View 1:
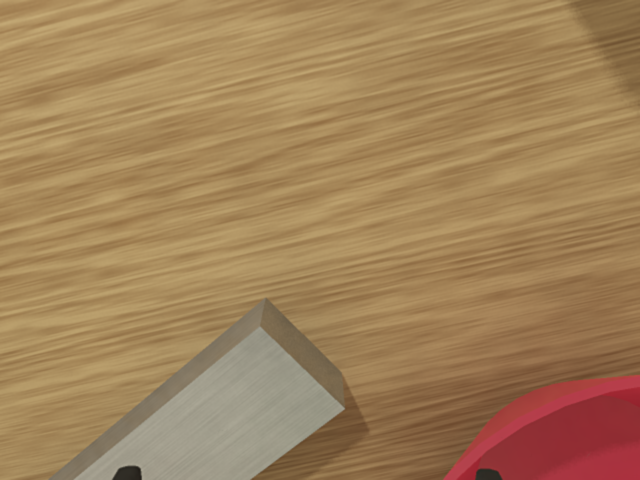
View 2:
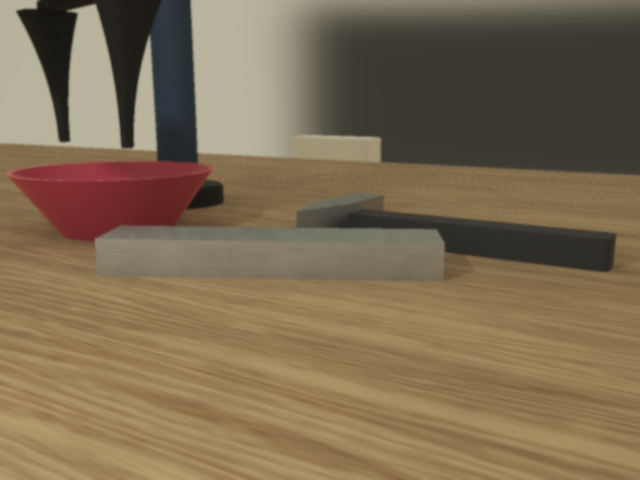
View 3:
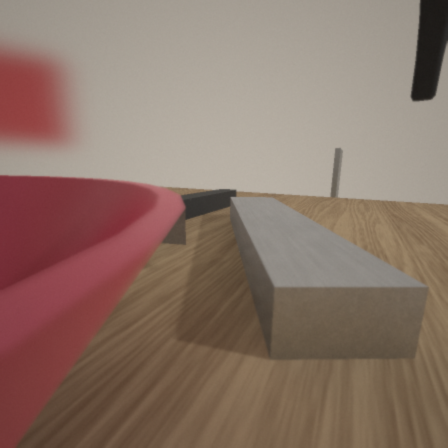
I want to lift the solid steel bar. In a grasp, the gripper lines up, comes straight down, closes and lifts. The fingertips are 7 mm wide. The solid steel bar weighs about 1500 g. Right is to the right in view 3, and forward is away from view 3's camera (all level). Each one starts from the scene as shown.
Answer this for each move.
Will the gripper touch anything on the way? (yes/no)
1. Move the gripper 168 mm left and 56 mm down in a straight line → yes
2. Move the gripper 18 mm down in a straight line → no
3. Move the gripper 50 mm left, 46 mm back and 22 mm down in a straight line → no
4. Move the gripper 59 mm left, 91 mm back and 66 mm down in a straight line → yes
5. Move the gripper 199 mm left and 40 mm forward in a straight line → no
